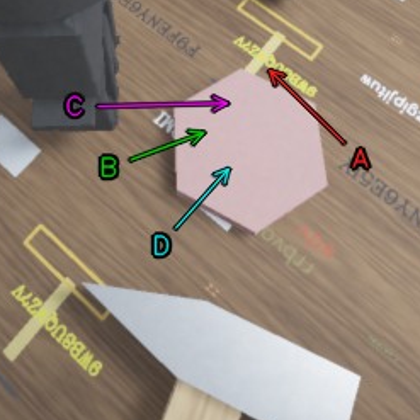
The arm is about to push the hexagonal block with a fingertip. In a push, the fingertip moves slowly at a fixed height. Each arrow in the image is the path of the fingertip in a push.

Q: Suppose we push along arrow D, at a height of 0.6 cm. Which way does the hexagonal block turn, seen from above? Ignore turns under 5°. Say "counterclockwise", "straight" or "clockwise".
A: straight
